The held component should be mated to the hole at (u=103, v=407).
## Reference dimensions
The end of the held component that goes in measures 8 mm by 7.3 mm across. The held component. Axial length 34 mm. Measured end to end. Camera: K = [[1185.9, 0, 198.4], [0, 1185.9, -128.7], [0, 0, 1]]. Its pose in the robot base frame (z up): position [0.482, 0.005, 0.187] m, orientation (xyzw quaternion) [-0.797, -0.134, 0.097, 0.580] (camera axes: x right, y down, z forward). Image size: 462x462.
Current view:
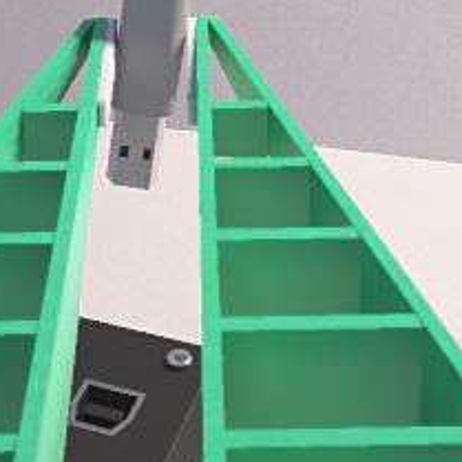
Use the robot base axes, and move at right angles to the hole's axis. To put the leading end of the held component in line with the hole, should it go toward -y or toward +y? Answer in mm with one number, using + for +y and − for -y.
-9.3

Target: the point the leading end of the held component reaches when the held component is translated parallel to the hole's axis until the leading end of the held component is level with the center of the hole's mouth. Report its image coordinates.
(135, 370)

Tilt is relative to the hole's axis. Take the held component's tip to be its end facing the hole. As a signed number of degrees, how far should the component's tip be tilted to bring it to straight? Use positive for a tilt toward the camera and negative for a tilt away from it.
-10°

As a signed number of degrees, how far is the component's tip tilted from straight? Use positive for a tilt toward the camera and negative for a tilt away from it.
+10°

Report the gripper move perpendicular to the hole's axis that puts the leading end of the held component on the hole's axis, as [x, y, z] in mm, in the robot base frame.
[-1.6, -9.3, 0.0]

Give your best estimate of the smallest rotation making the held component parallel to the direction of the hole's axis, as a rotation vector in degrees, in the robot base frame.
[12, -4, 0]

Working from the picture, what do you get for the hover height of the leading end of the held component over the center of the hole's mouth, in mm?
36.4 mm

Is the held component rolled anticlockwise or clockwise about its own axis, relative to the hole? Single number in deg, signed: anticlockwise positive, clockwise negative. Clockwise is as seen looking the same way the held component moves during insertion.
20

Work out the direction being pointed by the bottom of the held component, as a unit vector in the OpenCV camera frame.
[-0.14, 0.98, 0.13]

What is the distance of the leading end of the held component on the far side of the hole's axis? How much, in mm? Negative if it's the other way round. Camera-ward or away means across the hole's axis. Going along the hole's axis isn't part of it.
7.9

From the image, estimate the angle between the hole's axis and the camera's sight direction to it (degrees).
48°

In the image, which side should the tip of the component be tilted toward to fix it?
Right

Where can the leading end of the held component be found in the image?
(131, 179)
